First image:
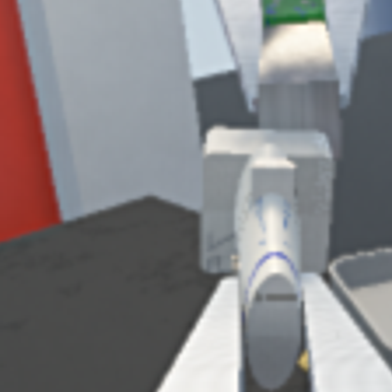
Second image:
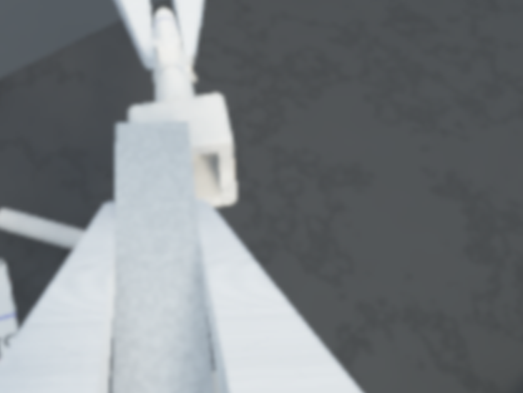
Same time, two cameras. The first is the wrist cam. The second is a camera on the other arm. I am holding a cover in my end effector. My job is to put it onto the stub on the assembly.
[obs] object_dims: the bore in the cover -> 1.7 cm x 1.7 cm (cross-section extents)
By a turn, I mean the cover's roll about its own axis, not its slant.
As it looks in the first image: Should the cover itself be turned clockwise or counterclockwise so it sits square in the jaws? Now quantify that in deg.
6 degrees counterclockwise
